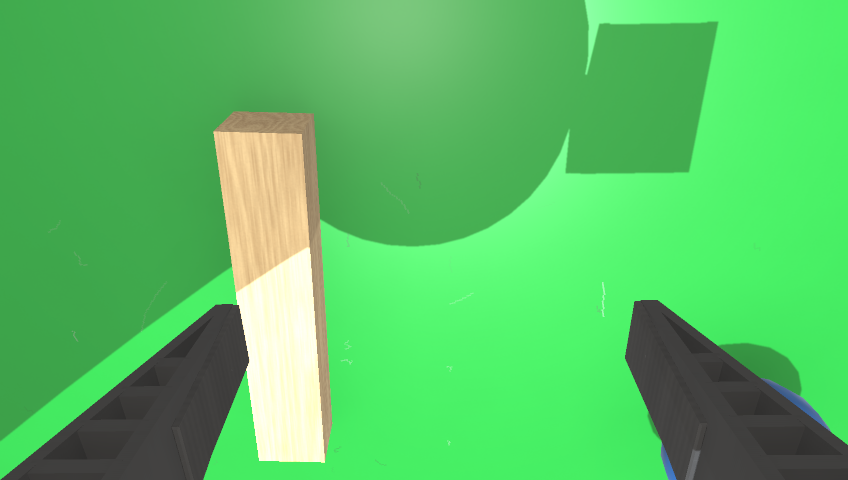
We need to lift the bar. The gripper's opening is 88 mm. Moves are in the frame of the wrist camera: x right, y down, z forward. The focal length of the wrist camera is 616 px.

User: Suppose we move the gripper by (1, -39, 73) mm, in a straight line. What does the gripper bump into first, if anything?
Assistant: The bar

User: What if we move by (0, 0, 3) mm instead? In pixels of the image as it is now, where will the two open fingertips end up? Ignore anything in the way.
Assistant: (248, 331) and (625, 328)

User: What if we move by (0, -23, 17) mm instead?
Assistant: (264, 233) and (606, 229)

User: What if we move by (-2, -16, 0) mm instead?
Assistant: (236, 265) and (620, 261)

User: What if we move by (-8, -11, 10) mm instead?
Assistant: (222, 280) and (580, 277)
